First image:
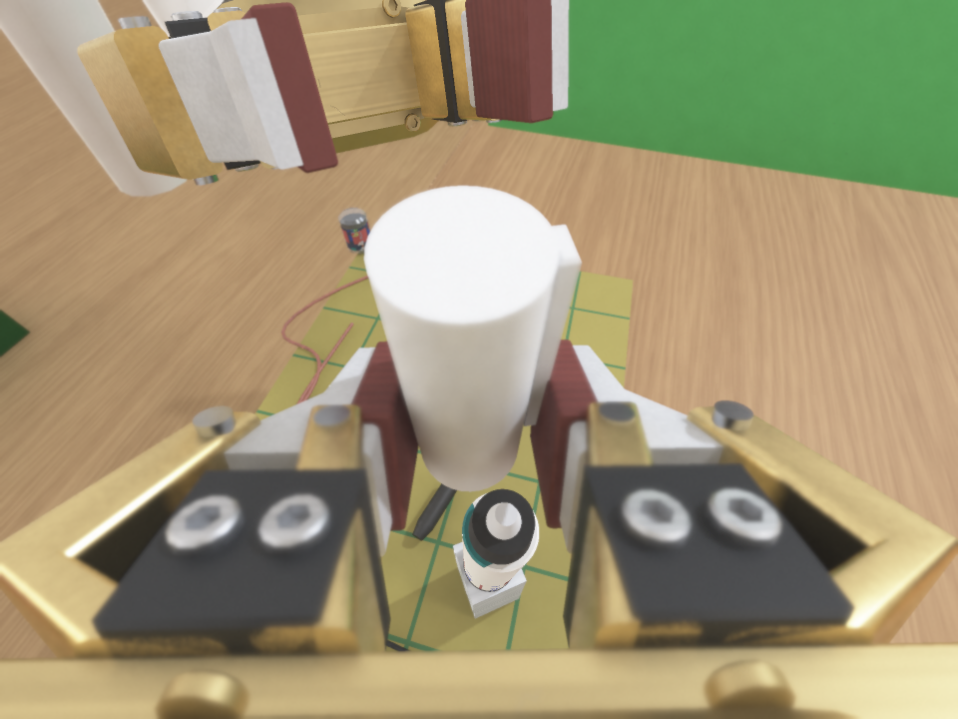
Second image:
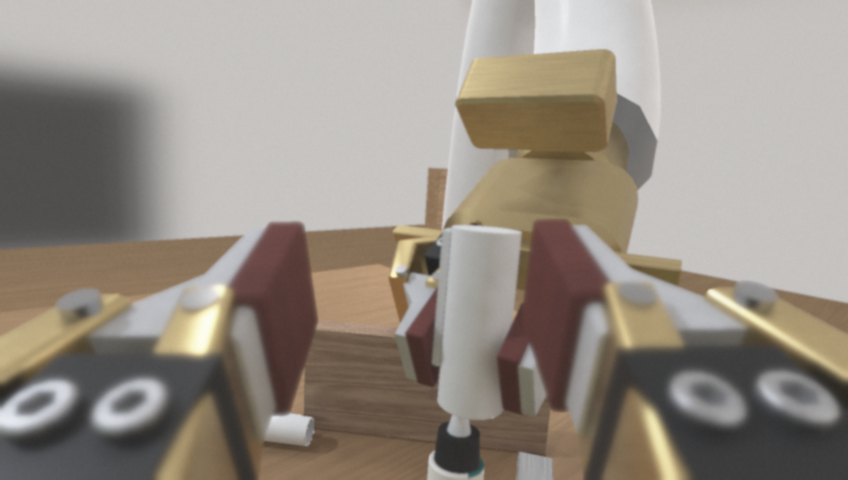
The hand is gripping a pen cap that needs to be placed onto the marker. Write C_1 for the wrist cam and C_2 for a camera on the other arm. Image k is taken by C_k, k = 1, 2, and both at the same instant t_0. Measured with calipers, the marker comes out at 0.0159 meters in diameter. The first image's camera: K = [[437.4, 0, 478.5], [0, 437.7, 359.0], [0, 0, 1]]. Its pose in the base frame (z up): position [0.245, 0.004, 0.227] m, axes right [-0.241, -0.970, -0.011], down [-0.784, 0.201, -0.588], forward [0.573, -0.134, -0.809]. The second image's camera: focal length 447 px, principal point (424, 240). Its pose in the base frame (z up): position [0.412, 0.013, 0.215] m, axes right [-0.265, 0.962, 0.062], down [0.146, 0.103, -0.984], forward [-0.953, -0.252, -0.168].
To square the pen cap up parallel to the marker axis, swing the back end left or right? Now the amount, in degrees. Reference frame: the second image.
0.4 degrees left
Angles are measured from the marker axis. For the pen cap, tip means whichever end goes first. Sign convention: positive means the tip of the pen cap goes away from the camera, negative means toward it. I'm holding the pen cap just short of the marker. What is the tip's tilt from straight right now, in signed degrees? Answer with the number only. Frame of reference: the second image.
2.0
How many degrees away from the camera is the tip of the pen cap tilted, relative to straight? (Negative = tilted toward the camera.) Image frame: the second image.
2.0°
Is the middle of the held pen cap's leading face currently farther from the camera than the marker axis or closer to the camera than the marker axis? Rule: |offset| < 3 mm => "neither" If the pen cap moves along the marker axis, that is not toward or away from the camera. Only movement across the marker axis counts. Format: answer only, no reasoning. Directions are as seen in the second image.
Closer
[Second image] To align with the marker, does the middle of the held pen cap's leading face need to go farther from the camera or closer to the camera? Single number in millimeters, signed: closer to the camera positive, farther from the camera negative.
-14.2
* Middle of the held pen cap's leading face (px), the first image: (469, 443)
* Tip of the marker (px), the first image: (506, 514)
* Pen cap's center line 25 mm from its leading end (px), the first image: (467, 383)
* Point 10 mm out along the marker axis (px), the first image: (509, 503)
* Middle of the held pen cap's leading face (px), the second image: (470, 403)
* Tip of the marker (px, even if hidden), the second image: (460, 411)
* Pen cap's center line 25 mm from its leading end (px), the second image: (477, 324)
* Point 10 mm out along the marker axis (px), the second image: (463, 383)
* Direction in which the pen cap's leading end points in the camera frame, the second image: [-0.08, 0.99, 0.12]
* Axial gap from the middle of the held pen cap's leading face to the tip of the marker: 9.6 mm
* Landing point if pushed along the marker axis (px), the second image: (467, 433)
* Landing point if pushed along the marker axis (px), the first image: (469, 458)
